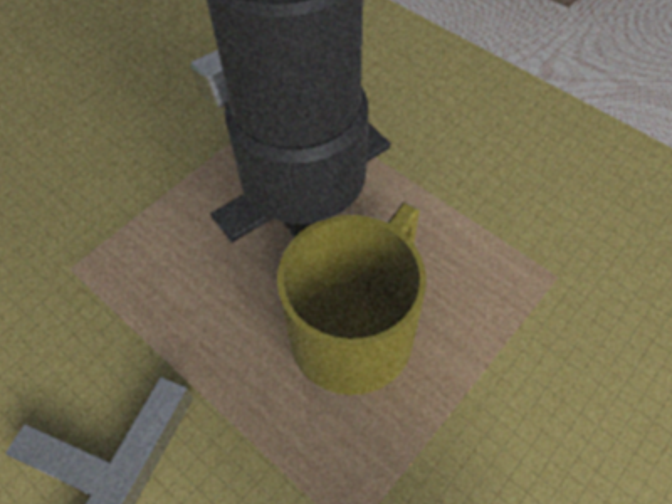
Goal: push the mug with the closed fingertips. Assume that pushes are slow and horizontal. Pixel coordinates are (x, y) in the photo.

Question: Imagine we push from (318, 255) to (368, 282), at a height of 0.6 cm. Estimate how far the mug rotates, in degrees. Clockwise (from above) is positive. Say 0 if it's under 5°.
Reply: 13
